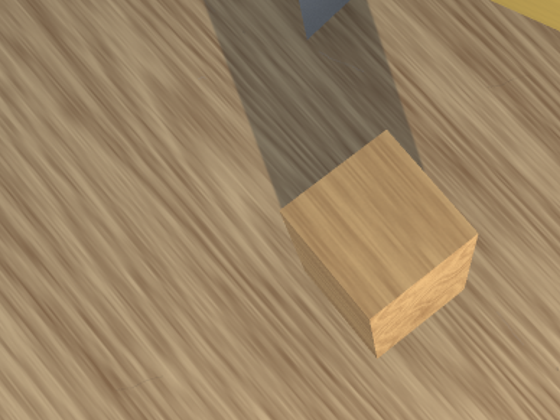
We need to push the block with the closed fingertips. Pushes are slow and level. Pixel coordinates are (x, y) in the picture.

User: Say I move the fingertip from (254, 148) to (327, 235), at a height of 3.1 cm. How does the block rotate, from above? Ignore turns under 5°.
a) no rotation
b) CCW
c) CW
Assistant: b
